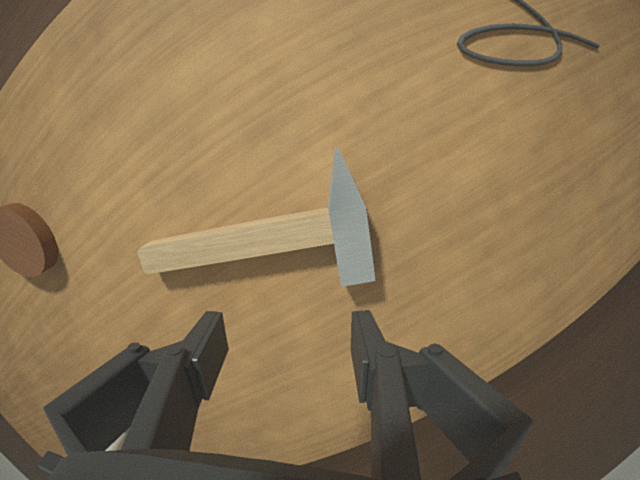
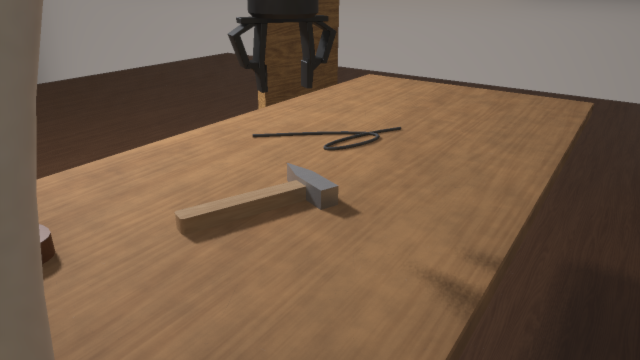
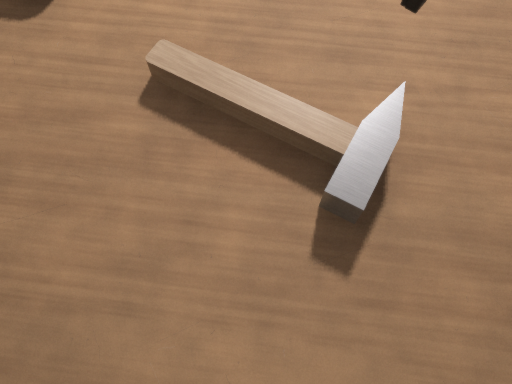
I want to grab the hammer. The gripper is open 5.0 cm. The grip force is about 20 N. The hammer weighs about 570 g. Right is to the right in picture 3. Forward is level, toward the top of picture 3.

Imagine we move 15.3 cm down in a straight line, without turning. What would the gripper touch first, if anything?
The hammer
